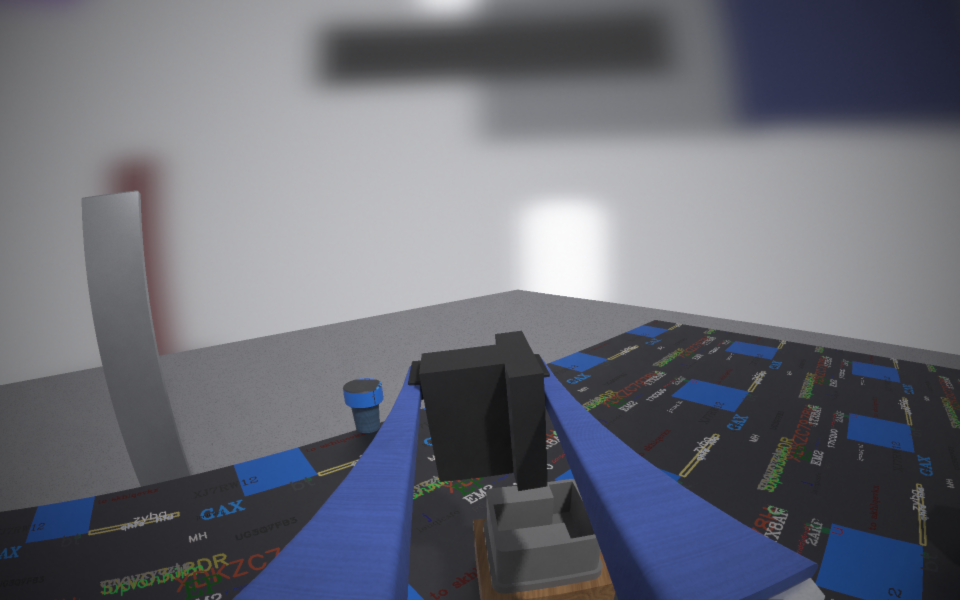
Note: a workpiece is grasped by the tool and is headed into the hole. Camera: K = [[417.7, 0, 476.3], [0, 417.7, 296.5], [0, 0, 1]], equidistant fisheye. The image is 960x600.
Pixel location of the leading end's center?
(488, 462)
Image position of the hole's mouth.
(541, 512)
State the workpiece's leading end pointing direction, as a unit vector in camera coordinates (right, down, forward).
[0.11, 0.96, 0.27]
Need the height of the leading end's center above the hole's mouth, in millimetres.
31 mm
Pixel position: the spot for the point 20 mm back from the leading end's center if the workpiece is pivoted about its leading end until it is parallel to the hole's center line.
(487, 417)
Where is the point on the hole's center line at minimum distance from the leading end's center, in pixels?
(543, 453)
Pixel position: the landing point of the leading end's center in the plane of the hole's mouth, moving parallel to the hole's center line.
(490, 521)
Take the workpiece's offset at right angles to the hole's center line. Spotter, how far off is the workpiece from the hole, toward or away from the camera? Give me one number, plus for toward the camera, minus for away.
+6 mm
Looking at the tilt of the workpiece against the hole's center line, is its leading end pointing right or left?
Right
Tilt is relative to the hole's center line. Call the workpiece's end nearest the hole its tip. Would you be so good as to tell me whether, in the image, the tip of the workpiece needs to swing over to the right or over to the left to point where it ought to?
It needs to swing 3° over to the left.
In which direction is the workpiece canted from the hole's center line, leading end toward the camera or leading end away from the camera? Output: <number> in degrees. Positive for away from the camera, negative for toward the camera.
6
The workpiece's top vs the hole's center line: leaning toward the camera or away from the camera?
Toward
